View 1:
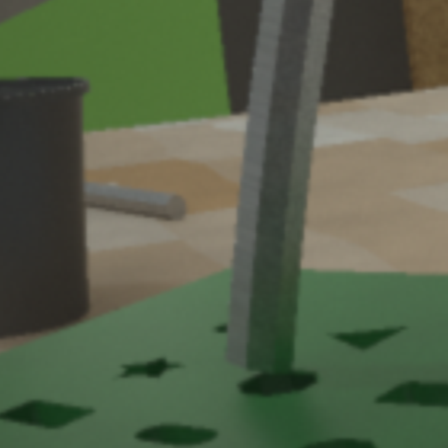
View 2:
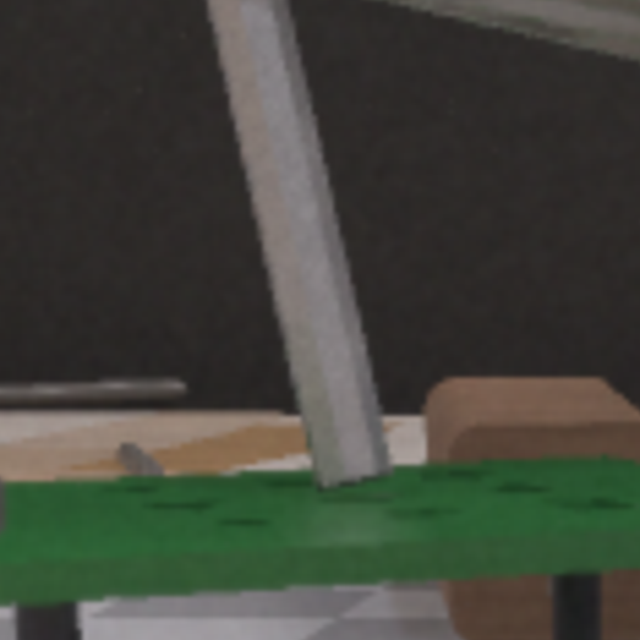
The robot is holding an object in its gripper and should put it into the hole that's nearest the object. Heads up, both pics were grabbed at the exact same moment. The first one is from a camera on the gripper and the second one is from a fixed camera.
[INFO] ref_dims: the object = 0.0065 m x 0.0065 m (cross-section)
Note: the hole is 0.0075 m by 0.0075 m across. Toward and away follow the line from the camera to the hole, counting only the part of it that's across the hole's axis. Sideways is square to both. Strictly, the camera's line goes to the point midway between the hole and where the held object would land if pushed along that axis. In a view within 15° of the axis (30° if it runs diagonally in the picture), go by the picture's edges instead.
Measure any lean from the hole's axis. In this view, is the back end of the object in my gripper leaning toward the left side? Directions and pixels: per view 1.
No
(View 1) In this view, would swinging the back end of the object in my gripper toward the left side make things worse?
No
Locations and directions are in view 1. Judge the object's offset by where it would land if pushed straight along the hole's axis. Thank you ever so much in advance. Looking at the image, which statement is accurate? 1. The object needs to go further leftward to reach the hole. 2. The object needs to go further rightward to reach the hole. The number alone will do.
2
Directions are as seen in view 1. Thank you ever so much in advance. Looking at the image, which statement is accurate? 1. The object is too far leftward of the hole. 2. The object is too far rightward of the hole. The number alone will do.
1
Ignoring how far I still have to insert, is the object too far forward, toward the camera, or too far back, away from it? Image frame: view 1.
It's too far back.
